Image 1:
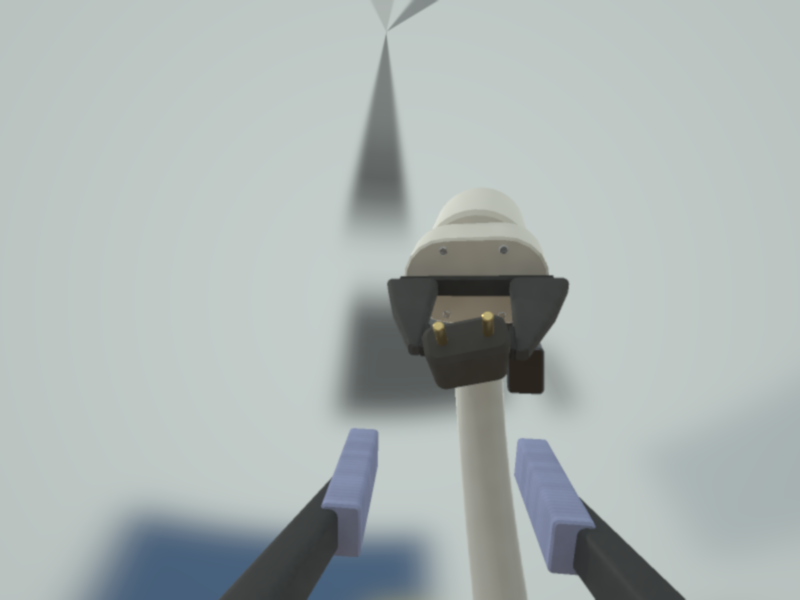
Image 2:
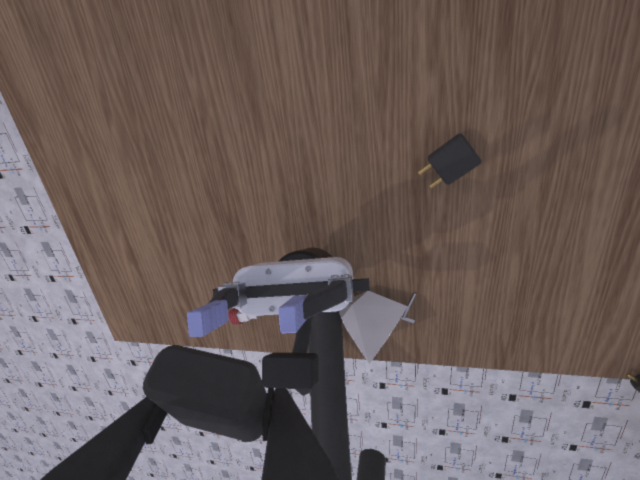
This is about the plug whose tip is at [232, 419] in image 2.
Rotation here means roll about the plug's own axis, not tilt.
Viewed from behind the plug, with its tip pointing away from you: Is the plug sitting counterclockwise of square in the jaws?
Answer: no
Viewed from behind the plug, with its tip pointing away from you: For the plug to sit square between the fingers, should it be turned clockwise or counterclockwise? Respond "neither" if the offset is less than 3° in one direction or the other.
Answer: counterclockwise
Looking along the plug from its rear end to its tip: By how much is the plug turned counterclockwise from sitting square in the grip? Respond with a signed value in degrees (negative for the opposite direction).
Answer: -14
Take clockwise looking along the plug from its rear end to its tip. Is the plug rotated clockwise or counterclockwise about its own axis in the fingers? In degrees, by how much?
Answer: 14° clockwise
